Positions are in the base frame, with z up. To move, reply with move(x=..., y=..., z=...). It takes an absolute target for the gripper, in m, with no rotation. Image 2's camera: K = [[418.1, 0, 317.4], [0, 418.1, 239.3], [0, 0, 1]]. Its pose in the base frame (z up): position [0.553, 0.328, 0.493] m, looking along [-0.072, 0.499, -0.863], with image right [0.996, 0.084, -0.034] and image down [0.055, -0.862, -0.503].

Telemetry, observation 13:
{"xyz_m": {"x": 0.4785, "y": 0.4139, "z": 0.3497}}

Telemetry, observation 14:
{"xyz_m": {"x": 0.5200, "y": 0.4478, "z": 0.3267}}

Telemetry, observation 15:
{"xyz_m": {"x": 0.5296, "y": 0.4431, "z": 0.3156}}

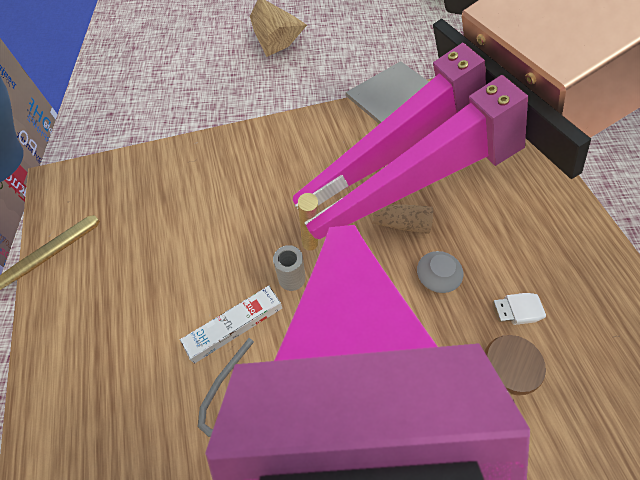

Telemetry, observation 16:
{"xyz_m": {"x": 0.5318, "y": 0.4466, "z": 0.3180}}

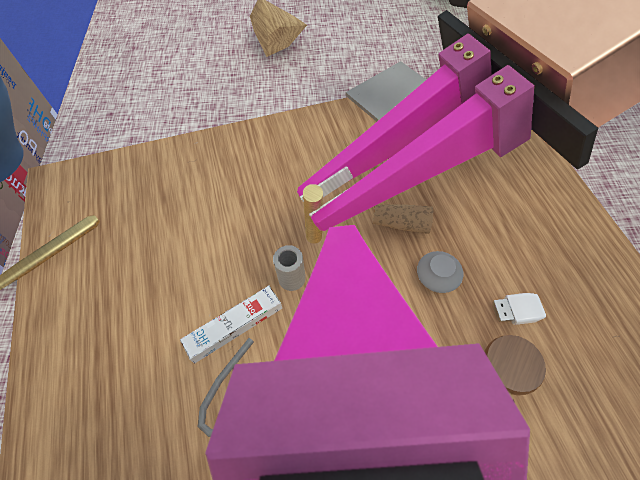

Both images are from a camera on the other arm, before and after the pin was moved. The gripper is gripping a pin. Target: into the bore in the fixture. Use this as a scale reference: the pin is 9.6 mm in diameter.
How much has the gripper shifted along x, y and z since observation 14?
{"x": 0.0118, "y": -0.0012, "z": -0.0087}

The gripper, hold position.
move(x=0.5318, y=0.4466, z=0.3180)
